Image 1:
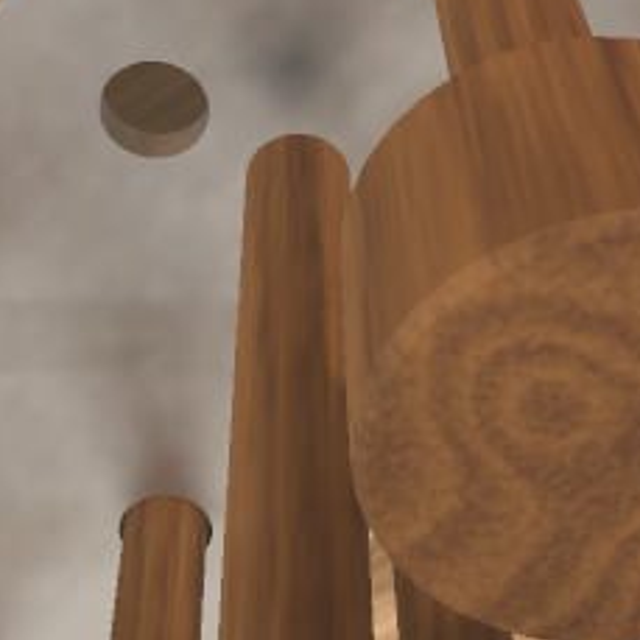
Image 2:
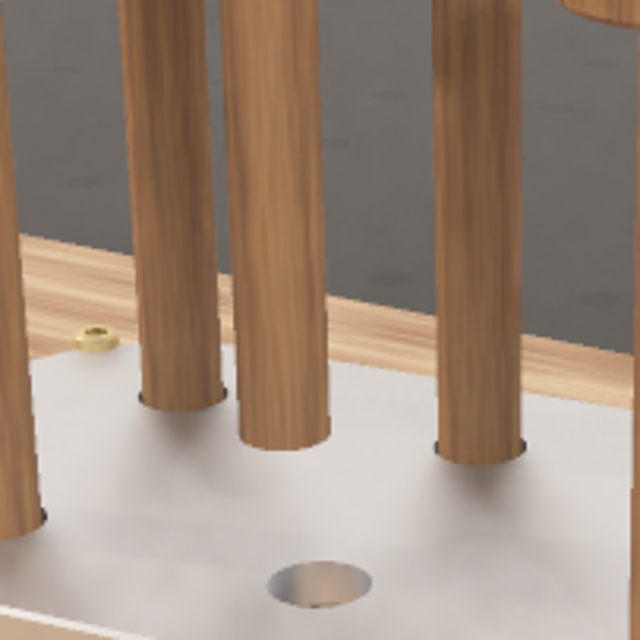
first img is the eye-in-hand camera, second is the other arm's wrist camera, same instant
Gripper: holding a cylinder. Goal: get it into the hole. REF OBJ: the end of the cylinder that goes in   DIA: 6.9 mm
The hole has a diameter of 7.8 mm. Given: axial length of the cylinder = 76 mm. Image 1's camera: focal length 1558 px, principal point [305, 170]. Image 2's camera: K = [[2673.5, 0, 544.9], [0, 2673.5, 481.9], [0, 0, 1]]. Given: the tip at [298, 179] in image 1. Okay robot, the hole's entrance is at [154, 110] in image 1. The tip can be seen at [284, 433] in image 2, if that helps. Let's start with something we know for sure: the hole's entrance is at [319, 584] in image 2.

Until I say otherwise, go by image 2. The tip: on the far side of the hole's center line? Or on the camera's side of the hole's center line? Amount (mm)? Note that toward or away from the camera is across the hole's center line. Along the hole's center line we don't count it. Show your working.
Image 2: tip at [284, 433], hole at [319, 584]
Image 1: tip at [298, 179], hole at [154, 110]
Let g be the gap along the axis, d the offset away from image 2's camera, and s the offset to the right in image 2
s ≈ -2.2 mm
In image 2 it looks 11.4 mm out along the axis: 0.9 g + 0.44 d = 11.4
In image 1 it looks 10.0 mm across the axis (right is positive): 0.99 d - 0.12 s = 10.0
Solving: g = 7.9 mm, d = 9.8 mm
=> far side, 9.8 mm
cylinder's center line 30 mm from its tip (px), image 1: [296, 493]
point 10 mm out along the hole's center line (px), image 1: [142, 184]
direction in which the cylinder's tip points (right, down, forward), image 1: [0.00, -0.51, 0.86]
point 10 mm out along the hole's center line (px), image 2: [315, 458]
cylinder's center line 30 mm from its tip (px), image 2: [270, 43]
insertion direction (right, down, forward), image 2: [0.00, 0.91, 0.40]
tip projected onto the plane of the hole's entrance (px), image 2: [288, 529]
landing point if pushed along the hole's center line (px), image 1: [297, 120]
